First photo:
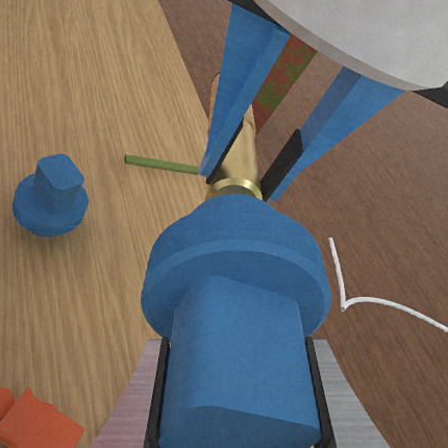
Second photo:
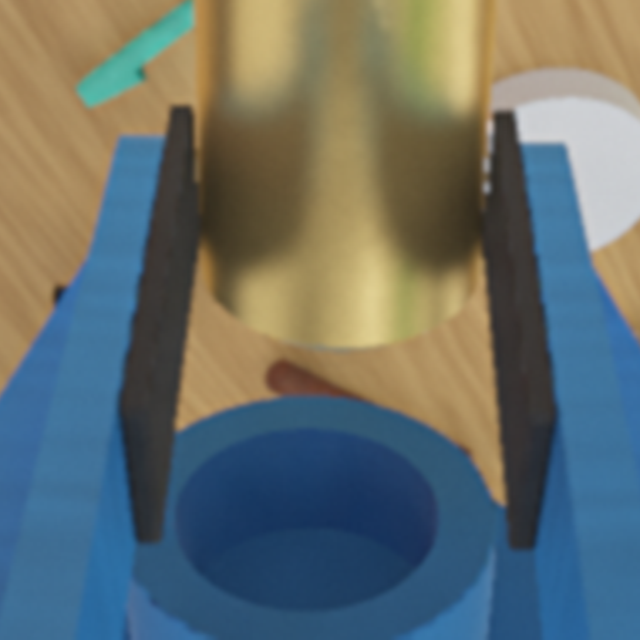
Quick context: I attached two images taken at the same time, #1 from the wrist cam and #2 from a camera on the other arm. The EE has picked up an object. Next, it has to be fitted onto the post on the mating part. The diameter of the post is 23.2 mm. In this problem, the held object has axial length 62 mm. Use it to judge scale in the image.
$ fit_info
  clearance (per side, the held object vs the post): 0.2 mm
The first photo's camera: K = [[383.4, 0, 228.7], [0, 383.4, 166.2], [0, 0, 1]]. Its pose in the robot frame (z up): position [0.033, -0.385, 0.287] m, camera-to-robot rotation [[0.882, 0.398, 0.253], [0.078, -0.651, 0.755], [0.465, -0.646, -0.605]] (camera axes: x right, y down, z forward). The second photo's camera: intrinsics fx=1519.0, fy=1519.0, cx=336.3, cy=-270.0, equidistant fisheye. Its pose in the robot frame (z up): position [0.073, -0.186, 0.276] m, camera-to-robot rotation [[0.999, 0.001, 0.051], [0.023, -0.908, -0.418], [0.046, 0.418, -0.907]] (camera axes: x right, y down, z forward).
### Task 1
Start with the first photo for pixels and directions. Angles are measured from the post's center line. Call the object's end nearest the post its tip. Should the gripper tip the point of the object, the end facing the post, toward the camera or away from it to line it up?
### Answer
Away from it
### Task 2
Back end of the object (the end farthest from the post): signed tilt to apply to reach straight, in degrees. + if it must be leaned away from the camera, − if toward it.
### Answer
-2.6°
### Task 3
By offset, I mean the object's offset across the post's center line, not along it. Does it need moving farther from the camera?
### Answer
Yes.
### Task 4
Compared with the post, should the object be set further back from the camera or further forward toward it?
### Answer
Further back
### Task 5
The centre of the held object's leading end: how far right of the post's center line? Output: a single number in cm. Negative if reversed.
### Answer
-0.02
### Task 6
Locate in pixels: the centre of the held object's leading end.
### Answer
(234, 232)
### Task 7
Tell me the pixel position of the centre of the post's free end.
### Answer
(233, 204)
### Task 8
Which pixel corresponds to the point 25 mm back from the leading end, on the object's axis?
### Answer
(235, 293)
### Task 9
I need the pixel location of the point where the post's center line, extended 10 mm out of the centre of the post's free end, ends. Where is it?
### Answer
(234, 220)
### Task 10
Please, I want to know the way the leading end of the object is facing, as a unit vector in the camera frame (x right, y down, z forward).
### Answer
[-0.01, -0.56, 0.83]
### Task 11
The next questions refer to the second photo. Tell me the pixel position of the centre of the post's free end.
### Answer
(340, 283)
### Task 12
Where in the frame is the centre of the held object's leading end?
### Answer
(306, 514)
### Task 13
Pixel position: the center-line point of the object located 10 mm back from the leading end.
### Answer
(308, 585)
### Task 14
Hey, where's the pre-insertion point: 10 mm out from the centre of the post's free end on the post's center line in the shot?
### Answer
(338, 374)
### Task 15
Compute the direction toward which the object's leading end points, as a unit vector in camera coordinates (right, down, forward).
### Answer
[0.00, -0.96, -0.29]
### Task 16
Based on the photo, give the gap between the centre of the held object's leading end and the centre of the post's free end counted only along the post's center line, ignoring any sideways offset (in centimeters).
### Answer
2.28
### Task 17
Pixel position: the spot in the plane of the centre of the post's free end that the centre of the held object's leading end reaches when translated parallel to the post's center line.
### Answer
(307, 315)
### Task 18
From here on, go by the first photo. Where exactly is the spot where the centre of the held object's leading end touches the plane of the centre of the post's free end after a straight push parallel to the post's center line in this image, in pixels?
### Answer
(233, 193)
